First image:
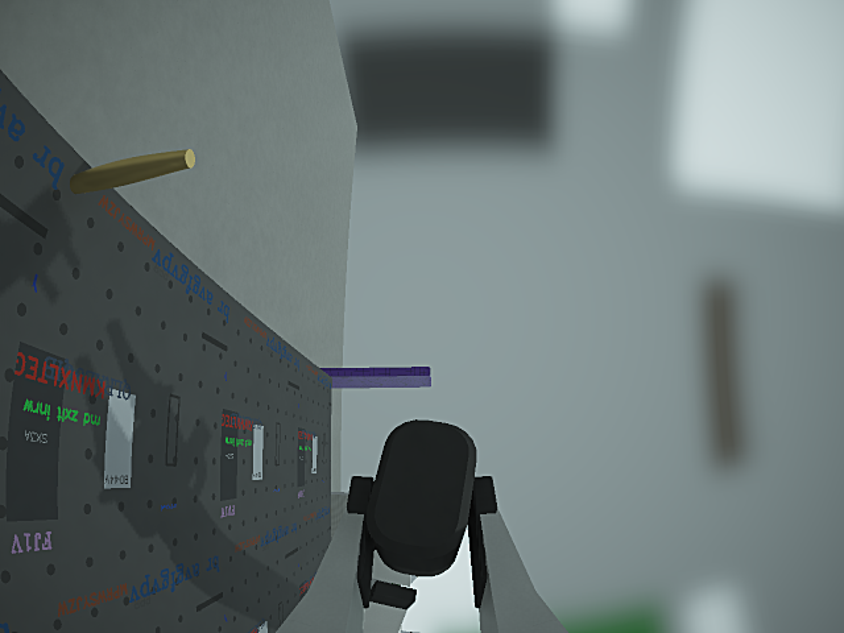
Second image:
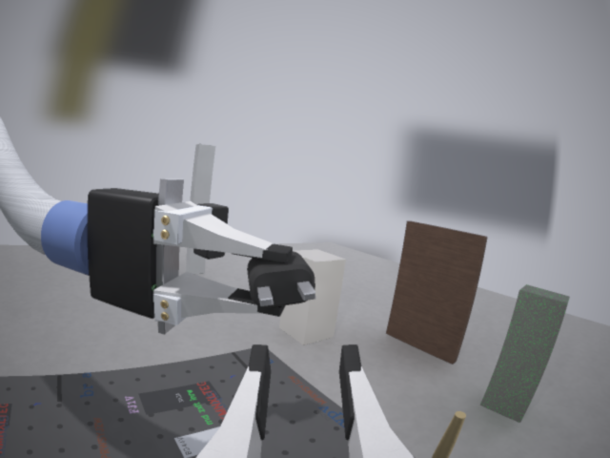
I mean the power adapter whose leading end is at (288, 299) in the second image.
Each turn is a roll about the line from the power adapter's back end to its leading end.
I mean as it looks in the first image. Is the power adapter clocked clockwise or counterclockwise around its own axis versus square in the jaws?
clockwise

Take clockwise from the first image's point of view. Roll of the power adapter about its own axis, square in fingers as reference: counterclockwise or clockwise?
clockwise

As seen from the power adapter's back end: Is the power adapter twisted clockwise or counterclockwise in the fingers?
clockwise

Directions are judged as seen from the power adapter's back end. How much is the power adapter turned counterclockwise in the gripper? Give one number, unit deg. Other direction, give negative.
-11
